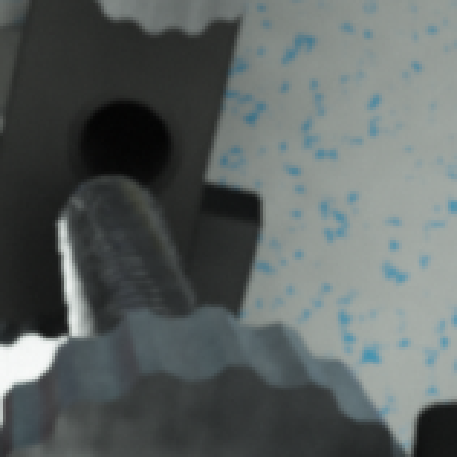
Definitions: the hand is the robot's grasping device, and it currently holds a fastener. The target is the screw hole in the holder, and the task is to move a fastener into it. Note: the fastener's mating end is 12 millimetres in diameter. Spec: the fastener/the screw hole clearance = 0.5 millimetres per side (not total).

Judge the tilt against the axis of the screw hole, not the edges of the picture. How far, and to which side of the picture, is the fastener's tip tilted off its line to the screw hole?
7° to the left
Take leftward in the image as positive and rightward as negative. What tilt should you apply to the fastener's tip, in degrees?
-7°
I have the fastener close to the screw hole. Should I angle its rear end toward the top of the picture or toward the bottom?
Top
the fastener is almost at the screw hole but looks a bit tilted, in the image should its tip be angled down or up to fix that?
its tip should be angled down.
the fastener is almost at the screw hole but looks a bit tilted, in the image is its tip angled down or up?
its tip is angled up.
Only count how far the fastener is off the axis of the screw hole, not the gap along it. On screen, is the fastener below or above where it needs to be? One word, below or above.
below
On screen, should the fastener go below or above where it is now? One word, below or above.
above
